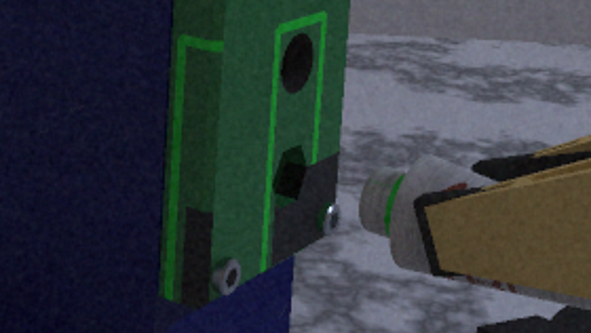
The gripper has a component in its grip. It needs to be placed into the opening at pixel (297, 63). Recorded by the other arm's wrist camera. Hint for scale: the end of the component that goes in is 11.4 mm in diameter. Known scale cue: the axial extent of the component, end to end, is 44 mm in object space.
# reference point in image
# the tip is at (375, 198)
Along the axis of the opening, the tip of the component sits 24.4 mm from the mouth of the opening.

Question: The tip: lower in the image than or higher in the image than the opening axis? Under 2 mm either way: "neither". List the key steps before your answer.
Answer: Tip at (375, 198), opening at (297, 63)
Gap along the axis ≈ 24.4 mm
Pushed straight in, it lands at (254, 162)
Its miss has a component of 106.6 px toward the bottom of the picture
Scale that way ≈ 5.4 px/mm
Offset = 106.6 / 5.4 = 19.7 mm
So: lower
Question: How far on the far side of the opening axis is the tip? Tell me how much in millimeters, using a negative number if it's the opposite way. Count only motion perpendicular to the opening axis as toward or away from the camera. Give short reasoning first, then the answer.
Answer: Tip at (375, 198), opening at (297, 63)
Gap along the axis ≈ 24.4 mm
Pushed straight in, it lands at (254, 162)
Its miss has a component of 17.9 px to the near side
Scale that way ≈ 2.66 px/mm
Offset = 17.9 / 2.66 = 6.7 mm
So: -6.7
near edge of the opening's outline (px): (282, 58)
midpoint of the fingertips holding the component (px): (457, 215)
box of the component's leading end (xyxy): [358, 167, 390, 229]
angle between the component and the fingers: 21°
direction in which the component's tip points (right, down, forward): [-0.75, -0.13, 0.65]
